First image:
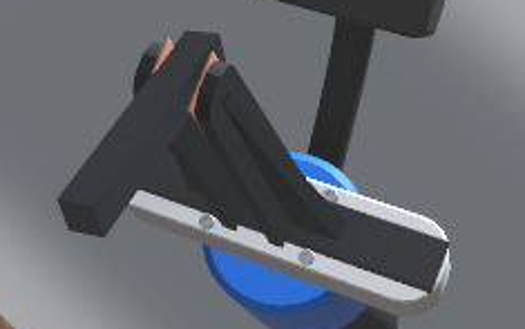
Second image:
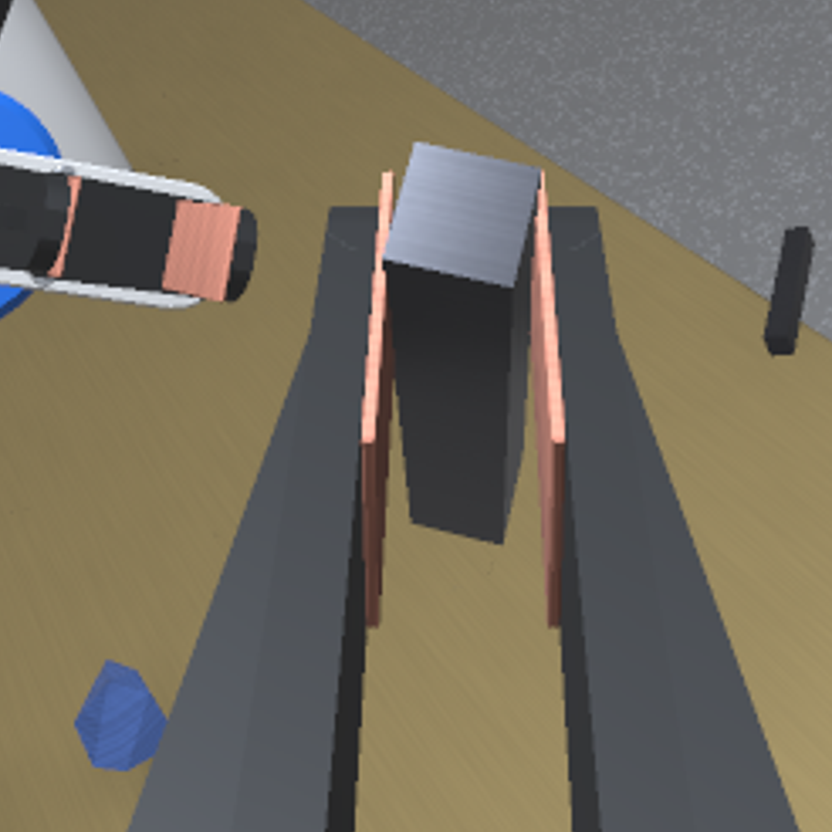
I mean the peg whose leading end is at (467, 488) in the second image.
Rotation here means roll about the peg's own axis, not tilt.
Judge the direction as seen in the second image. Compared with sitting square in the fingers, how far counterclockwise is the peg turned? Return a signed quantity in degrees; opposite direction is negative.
-14

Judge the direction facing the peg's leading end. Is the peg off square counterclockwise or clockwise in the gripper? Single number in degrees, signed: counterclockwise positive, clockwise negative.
+14

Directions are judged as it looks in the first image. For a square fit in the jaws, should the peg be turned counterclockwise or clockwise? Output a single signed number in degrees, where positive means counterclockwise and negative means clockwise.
-14

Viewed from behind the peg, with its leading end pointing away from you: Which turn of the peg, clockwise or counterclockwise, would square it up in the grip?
Counterclockwise

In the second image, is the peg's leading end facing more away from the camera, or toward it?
Away
